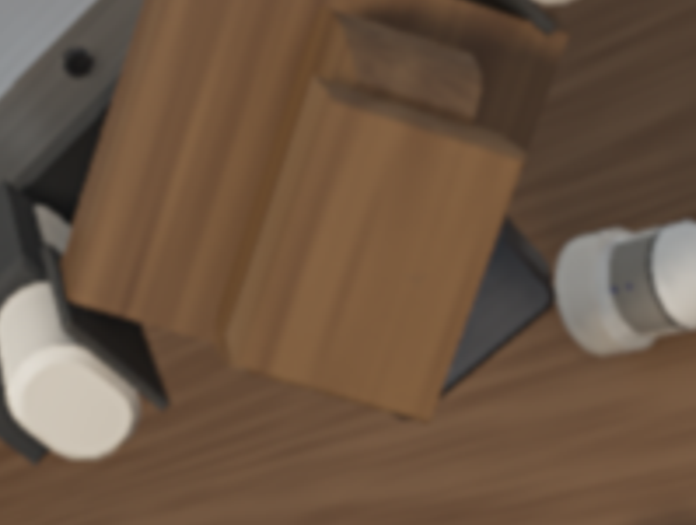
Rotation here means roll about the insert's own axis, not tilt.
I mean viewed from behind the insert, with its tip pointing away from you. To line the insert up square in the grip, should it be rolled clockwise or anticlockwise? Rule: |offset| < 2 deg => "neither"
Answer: anticlockwise

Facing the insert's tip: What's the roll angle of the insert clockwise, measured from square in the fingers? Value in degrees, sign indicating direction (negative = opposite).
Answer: -26.8

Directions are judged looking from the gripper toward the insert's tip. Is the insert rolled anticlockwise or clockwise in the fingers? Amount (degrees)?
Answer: clockwise, 26.8 deg

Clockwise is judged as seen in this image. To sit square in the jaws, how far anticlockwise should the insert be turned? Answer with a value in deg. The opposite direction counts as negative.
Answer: -26.8
